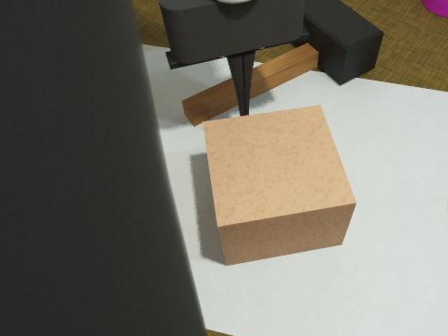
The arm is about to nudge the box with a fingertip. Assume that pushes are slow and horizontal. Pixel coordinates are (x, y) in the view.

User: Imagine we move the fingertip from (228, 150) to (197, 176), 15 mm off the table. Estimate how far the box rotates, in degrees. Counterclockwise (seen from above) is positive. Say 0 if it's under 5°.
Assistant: 15
